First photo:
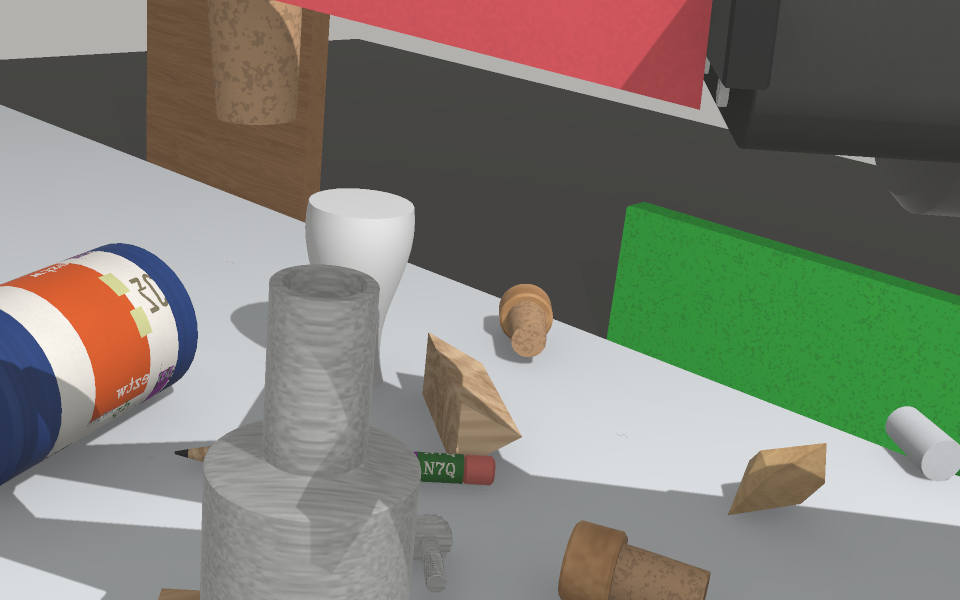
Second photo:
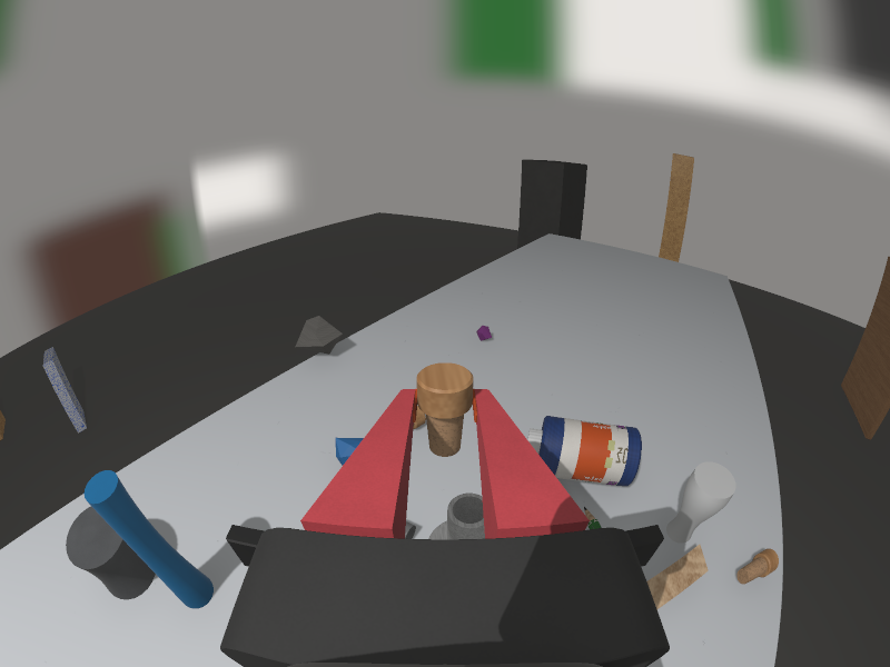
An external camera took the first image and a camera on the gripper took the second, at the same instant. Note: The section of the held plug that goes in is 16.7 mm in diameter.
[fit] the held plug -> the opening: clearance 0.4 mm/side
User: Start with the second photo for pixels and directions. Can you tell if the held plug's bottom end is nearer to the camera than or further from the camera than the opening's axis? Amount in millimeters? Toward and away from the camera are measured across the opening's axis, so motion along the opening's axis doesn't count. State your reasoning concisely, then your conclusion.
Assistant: The second photo: tip at [444, 446], opening at [469, 509]
The first photo: tip at [257, 116], opening at [325, 282]
Let g be the gap along the axis, d the offset away from the second photo's camera, and s the offset to the right in the second photo
s ≈ -13.3 mm
In the second photo it looks 28.9 mm out along the axis: 0.57 g + 0.82 d + 0.05 s = 28.9
In the first photo it looks 29.9 mm out along the axis: 0.94 g + 0.09 d + 0.33 s = 29.9
Solving: g = 35.4 mm, d = 11.5 mm
Final answer: 11.5 mm further
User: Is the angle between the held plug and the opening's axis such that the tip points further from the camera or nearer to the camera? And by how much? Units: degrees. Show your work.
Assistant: Tip at [444, 446]
30 mm back along its center line: [444, 393]
If it were straight, that would be at [445, 396]
The difference has a component of 2.5 px further from the camera
At about 1.46 px/mm, that's 2.5 / 1.46 = 1.7 mm
Its upper end leans asin(1.7 / 30) = 3° that way, so its tip points nearer to the camera
Final answer: 3° nearer
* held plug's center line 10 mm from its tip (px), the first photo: [256, 62]
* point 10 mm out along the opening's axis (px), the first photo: [327, 236]
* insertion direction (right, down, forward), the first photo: [-0.10, 0.93, 0.35]
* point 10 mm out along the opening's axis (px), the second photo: [470, 498]
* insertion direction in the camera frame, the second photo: [0.00, 0.88, 0.47]
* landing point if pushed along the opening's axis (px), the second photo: [444, 491]
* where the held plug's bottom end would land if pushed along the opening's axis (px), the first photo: [250, 295]
